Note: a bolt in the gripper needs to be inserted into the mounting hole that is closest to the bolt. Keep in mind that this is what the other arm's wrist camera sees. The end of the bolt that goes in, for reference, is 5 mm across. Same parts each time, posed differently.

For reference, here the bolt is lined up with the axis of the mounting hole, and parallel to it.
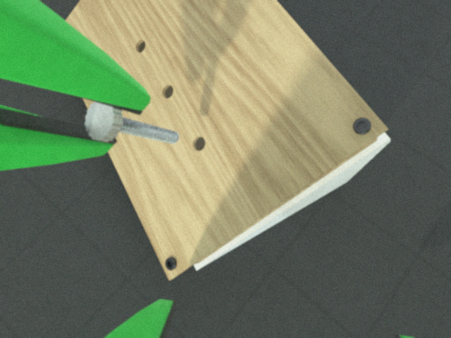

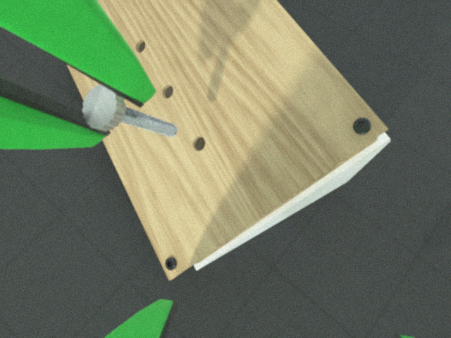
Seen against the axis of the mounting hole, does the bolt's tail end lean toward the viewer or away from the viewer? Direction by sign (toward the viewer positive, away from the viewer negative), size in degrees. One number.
4.5

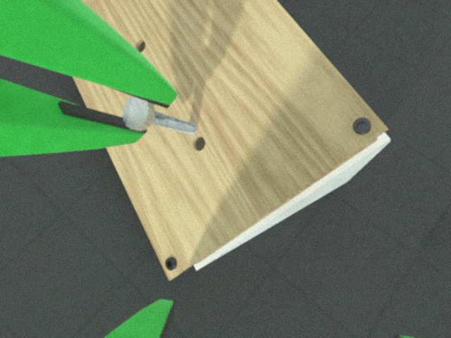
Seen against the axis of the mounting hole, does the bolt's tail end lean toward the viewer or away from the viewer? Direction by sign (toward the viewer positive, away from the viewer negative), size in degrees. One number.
0.5

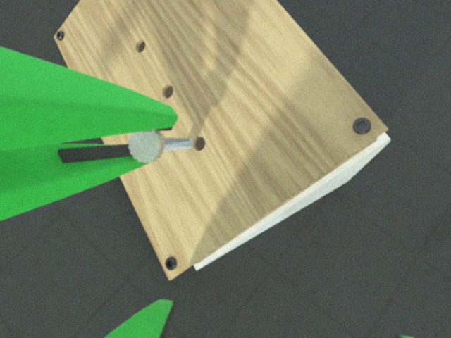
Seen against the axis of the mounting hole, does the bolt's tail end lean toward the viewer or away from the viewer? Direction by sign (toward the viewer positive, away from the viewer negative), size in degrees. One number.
12.2

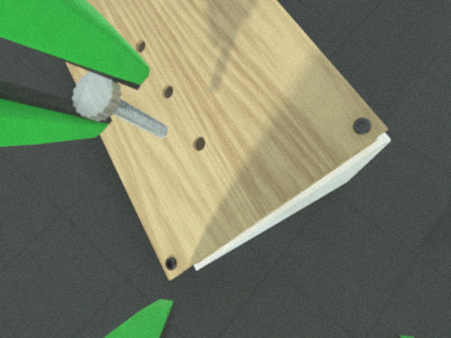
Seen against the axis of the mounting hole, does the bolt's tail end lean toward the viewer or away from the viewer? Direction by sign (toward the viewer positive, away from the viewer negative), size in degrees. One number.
9.0
